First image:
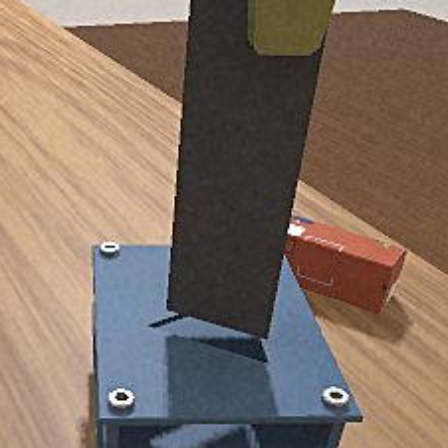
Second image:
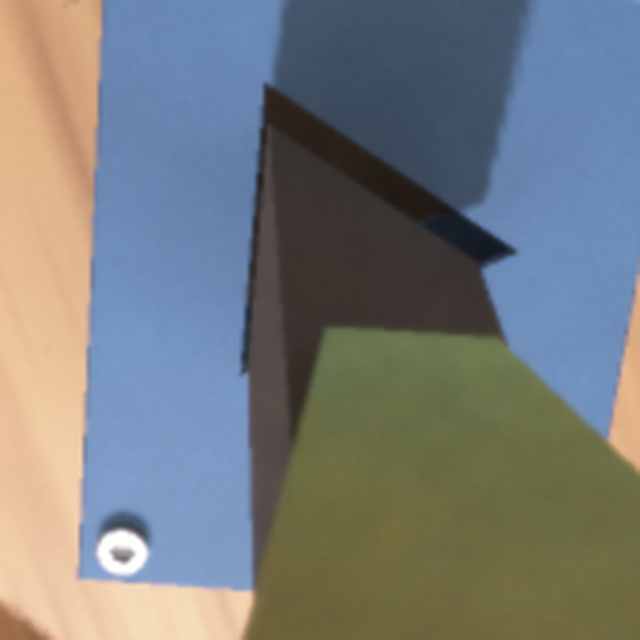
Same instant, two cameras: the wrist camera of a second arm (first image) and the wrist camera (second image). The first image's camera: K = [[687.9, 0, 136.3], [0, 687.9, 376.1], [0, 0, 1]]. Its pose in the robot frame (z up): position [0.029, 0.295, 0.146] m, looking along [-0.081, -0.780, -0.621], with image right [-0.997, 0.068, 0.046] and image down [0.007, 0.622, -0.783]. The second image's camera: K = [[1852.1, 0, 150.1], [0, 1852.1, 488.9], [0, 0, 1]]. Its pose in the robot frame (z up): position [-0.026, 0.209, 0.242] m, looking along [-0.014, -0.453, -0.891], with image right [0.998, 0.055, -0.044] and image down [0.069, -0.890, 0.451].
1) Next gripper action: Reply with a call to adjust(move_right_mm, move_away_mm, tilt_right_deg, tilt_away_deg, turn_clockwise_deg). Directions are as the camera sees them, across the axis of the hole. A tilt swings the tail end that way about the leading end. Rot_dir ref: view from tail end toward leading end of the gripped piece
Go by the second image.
adjust(1.3, 0.4, 0, 0, 0)
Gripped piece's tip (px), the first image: (226, 309)
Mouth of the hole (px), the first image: (219, 325)
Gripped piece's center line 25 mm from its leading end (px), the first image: (238, 224)
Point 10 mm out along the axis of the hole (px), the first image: (223, 294)
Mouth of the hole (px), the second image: (340, 240)
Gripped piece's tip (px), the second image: (331, 254)
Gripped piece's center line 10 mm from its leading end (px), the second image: (336, 286)
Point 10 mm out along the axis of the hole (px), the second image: (345, 270)
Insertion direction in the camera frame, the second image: [0.04, -0.45, 0.89]
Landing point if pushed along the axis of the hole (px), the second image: (329, 238)
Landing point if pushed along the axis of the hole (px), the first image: (224, 325)
